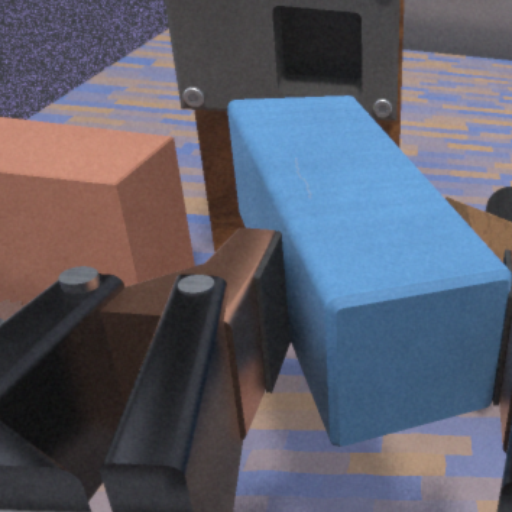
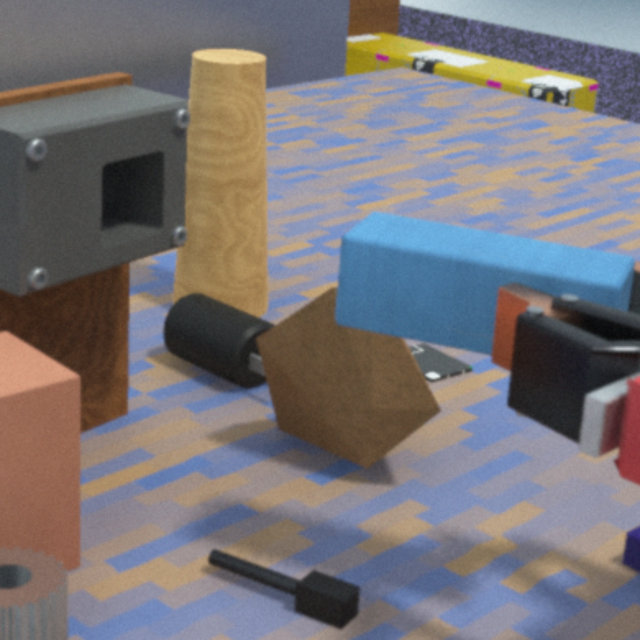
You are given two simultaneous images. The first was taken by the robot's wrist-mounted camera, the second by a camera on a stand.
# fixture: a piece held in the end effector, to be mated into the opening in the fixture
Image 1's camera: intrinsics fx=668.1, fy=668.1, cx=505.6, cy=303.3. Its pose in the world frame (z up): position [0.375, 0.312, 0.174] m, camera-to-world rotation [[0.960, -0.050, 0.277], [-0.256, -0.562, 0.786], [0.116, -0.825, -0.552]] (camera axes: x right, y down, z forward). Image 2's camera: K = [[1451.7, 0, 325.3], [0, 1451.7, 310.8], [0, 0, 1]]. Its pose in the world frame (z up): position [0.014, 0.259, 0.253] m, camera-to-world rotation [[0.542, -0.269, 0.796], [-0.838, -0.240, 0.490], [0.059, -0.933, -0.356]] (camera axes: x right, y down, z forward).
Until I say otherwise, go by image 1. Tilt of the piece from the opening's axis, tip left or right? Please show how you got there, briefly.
Tip at (296, 155)
50 mm back along its center line: (360, 260)
If it were straight, that would be at (272, 263)
The difference has a component of 84.7 px right
At about 5.62 px/mm, that's 84.7 / 5.62 = 15.1 mm
Its rear end leans asin(15.1 / 50) = 18° that way, so its tip points left
Final answer: Left
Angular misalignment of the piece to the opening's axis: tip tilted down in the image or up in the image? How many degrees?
Up, 3 deg
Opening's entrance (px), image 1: (319, 53)
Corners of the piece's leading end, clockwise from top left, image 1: (231, 103), (350, 98), (351, 199), (243, 211)
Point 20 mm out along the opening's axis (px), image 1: (315, 69)
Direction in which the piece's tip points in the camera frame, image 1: [-0.46, -0.55, 0.70]
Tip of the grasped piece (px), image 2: (352, 266)
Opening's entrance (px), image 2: (133, 199)
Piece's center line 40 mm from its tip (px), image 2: (480, 290)
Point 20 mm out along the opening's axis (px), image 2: (176, 212)
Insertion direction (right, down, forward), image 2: [-0.79, -0.26, 0.56]
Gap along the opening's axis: 93.7 mm
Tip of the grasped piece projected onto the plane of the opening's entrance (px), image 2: (133, 198)
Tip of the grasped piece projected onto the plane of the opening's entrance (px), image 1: (319, 53)
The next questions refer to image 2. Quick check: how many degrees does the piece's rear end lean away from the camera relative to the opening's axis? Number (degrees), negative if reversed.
+17
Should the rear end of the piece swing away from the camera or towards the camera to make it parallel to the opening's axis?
Towards
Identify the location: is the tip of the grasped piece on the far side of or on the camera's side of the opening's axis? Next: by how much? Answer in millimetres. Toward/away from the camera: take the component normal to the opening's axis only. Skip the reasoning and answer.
Camera's side, 0.1 mm
